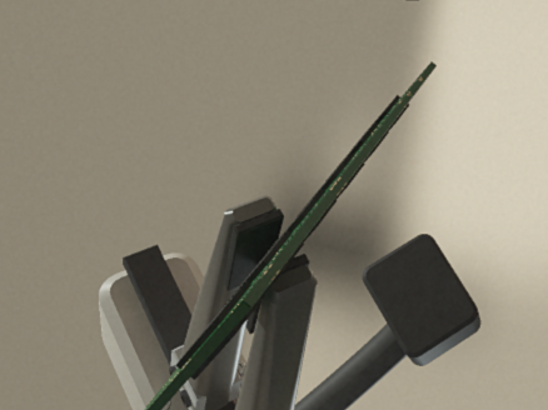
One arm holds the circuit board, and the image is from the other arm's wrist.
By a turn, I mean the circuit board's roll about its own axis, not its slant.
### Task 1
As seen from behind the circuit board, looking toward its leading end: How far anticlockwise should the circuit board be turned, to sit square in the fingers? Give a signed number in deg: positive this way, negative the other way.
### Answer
31
